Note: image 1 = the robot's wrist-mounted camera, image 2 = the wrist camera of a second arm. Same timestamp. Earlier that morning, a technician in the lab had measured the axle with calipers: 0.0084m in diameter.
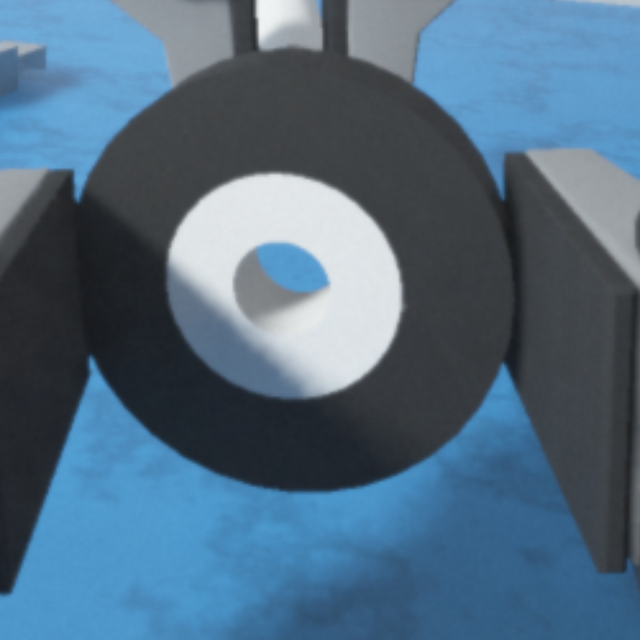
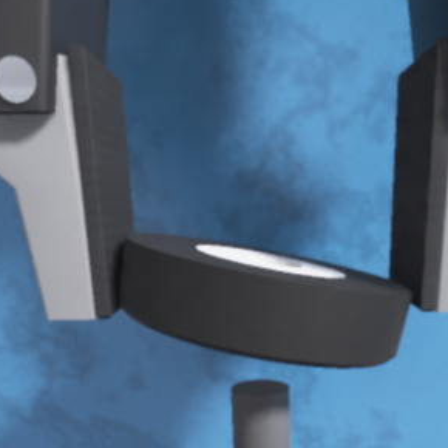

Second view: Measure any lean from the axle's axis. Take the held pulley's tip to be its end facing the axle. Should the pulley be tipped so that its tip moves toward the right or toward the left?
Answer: Its tip should move toward the right.
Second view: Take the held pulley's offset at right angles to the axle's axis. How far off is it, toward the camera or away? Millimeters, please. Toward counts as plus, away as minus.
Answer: -4.7 mm
